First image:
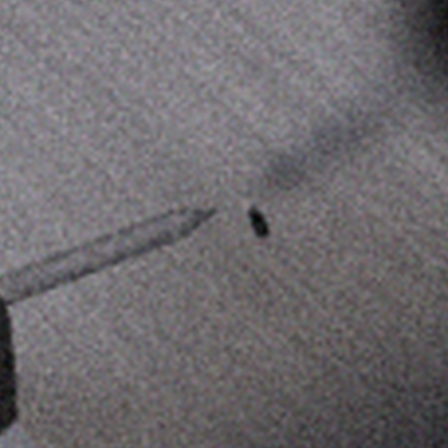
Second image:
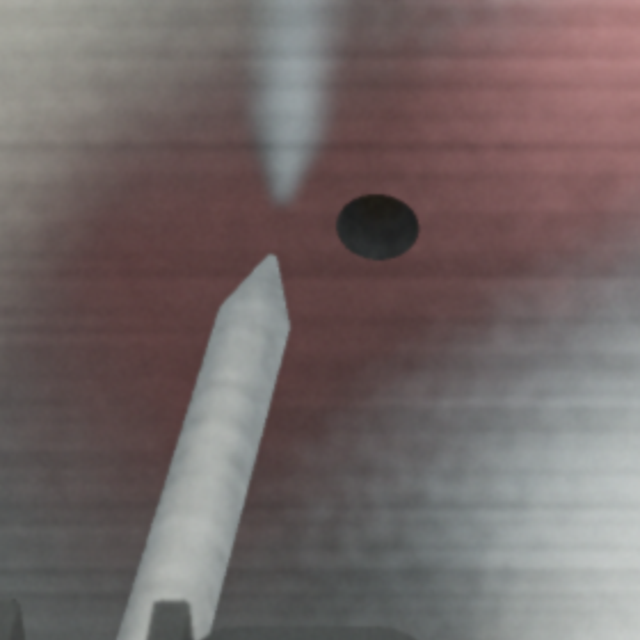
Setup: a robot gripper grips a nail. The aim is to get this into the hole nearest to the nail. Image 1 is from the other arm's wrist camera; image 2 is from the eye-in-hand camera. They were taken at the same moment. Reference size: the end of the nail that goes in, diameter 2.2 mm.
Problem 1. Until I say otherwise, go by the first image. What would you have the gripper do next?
Tilt the nail's back end 5° toward the bottom of the picture, pivoting on its tip. Move the nail 2.3 mm toward the bottom of the picture and 2.3 mm to the near side. Then push it straight in.
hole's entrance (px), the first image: [259, 223]
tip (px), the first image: [217, 209]
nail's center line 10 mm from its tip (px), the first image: [97, 255]
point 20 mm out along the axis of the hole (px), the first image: [21, 344]
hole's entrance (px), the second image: [377, 227]
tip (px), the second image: [271, 259]
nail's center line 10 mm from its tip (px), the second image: [209, 474]
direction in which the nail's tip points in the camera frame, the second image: [0.05, -0.41, 0.91]
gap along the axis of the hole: 1.4 mm
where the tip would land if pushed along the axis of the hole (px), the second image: [276, 230]
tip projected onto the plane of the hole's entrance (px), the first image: [232, 201]
